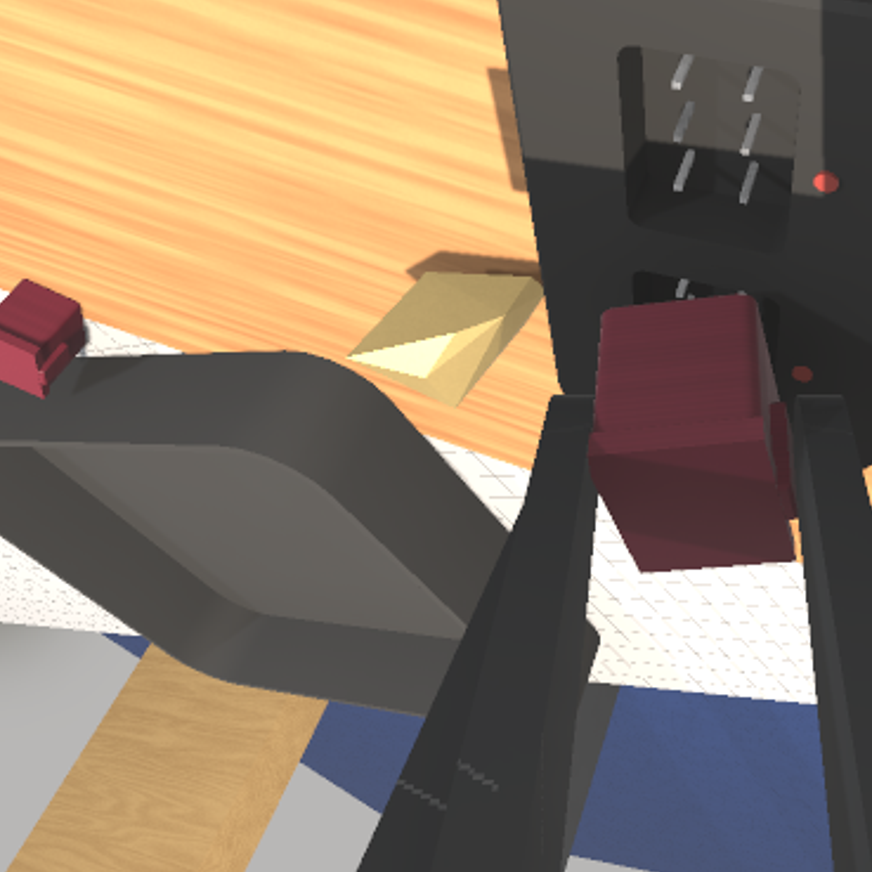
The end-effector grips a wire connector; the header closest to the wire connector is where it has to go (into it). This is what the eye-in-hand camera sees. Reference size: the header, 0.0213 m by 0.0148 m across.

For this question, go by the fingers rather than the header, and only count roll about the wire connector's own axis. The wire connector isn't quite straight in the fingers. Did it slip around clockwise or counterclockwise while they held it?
It slipped around counterclockwise, 10 degrees.
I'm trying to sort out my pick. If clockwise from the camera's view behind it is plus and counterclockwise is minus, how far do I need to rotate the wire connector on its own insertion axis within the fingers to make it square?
10°
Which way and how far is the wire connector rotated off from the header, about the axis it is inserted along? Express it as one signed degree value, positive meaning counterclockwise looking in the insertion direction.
+10°
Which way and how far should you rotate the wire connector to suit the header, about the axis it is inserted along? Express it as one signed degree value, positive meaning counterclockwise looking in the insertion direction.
-10°
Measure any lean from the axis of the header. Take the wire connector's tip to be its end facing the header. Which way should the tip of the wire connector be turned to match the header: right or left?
Right
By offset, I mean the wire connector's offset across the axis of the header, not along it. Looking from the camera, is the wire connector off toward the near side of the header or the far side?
Near side
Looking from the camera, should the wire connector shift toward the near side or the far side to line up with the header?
Far side
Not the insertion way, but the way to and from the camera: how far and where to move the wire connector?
2.1 mm farther from the camera
